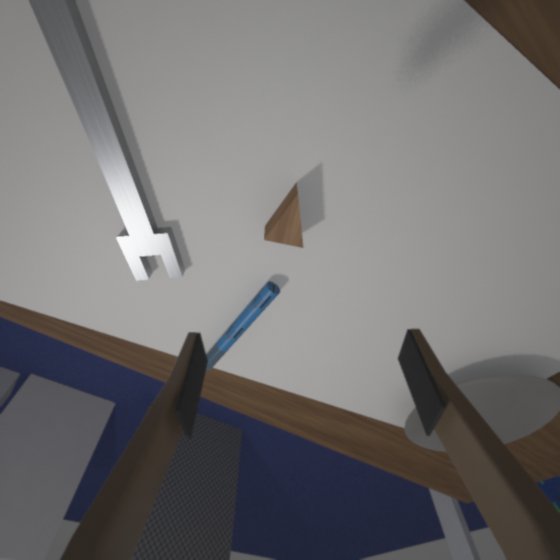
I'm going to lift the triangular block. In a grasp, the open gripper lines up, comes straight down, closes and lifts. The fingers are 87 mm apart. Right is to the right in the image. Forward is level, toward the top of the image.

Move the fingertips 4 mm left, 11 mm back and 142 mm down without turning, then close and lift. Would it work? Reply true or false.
true

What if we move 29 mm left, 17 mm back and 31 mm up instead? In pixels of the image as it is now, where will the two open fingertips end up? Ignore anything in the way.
(121, 437) and (341, 434)

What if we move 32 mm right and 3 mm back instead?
(276, 351) and (471, 348)

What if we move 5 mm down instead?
(206, 338) and (398, 335)

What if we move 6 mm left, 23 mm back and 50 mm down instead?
(215, 308) and (356, 305)
